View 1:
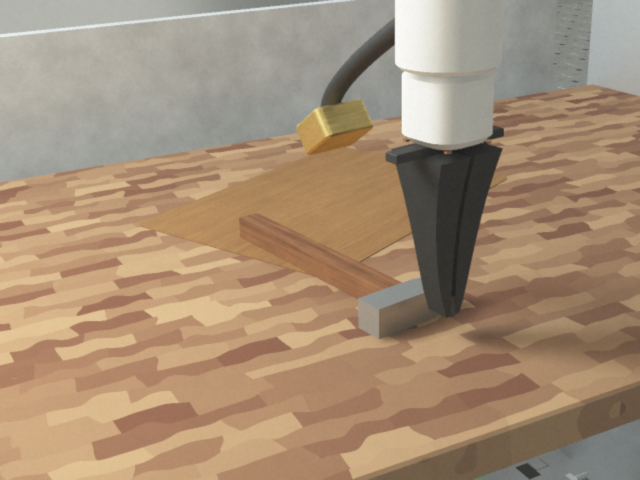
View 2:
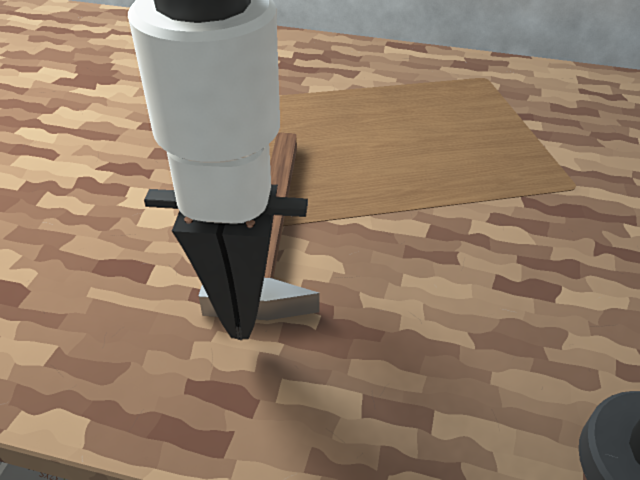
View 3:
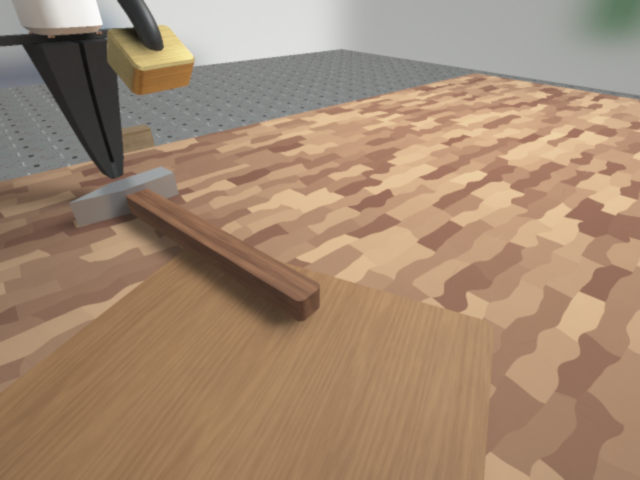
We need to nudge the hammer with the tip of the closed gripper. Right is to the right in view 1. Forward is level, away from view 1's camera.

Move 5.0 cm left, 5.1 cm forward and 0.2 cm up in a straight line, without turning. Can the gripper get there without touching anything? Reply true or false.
false
